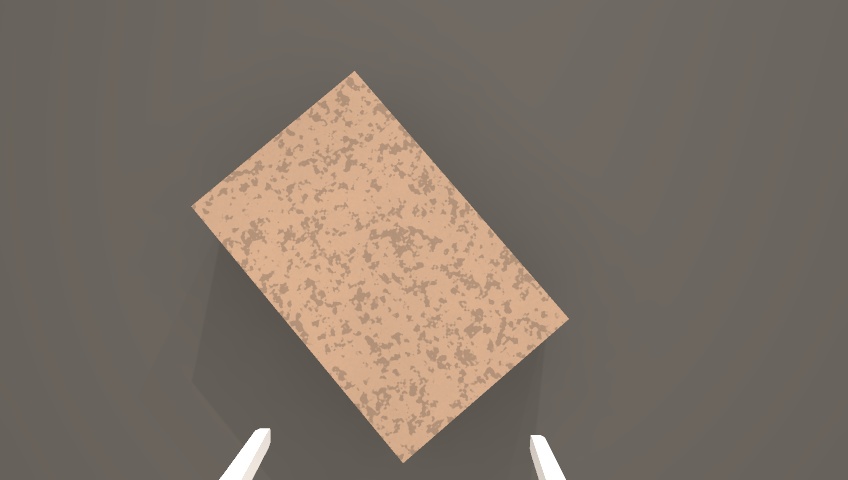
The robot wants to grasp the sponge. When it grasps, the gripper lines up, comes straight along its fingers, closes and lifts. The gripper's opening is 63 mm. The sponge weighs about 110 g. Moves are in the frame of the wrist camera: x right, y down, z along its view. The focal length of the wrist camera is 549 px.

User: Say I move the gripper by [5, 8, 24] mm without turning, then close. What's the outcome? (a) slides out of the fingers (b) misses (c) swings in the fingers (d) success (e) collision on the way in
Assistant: a

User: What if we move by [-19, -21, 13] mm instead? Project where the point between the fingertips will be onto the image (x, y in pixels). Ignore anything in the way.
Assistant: [332, 342]
